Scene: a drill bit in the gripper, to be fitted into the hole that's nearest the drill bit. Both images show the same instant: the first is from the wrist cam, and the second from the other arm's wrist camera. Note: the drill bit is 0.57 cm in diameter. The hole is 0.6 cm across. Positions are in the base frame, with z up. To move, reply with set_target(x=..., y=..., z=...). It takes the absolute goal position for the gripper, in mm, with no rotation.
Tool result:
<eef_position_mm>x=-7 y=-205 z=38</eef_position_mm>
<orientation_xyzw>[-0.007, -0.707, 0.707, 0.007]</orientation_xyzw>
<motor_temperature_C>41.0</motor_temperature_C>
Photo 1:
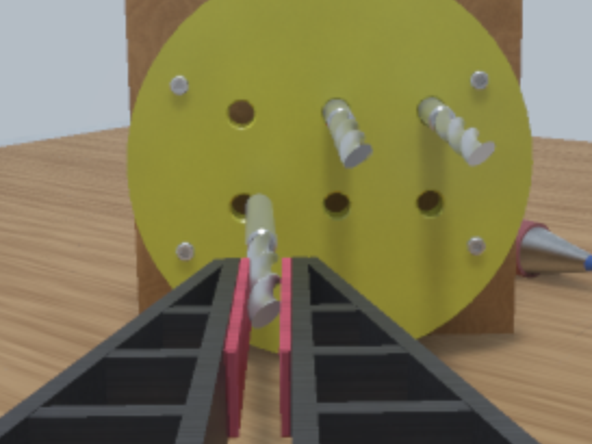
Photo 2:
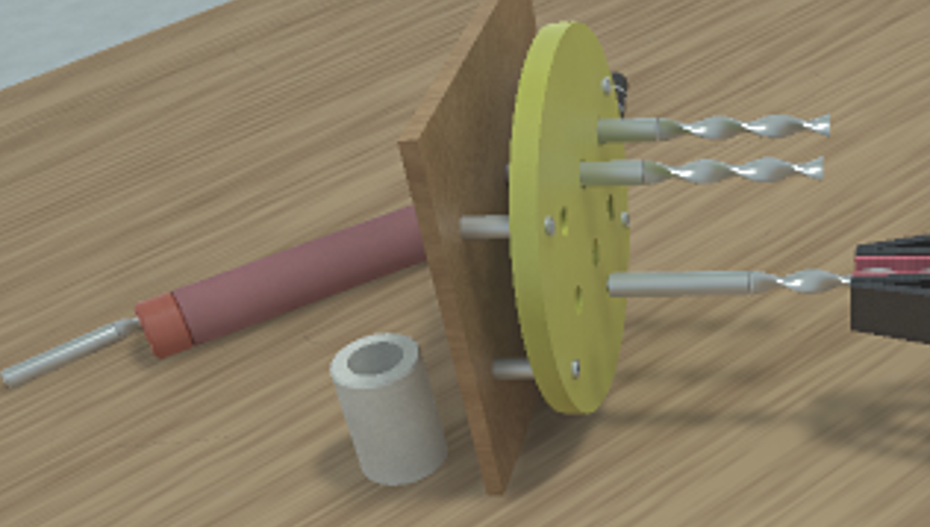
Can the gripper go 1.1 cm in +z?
set_target(x=-7, y=-205, z=49)
